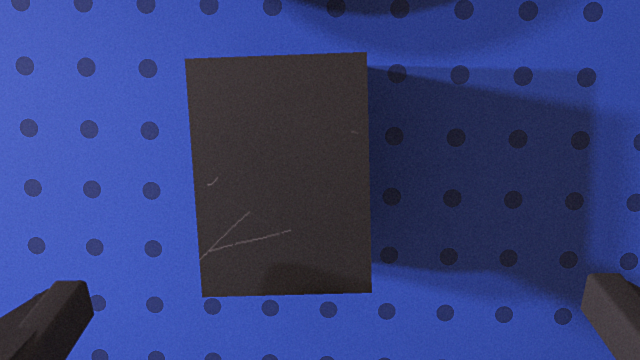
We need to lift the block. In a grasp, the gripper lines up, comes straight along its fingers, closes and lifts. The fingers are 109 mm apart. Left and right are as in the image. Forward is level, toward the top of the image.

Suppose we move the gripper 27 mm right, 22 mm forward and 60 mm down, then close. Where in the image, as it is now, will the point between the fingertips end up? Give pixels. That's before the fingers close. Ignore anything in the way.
(417, 163)

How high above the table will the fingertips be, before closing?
22 mm

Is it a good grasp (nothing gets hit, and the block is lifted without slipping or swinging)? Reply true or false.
false
